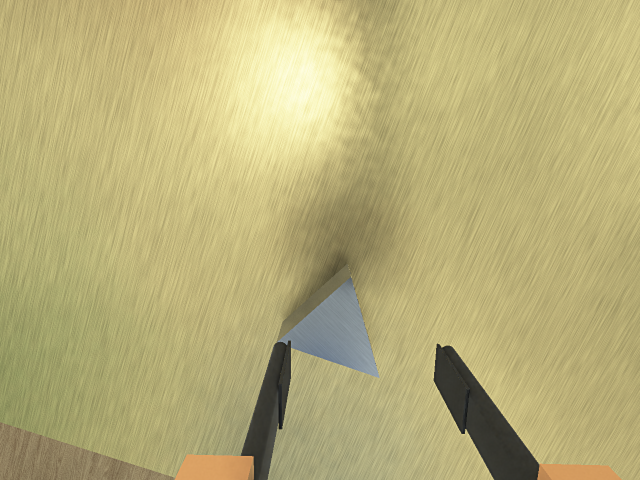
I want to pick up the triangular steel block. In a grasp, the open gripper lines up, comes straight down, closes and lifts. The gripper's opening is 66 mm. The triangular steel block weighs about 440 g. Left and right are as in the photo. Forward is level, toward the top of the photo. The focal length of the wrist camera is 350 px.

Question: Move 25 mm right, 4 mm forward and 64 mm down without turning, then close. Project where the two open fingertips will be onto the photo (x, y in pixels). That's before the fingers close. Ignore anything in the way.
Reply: (340, 302) and (444, 304)

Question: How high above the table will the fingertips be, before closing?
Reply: 15 mm

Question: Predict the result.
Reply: A finger hits the triangular steel block on the way in.
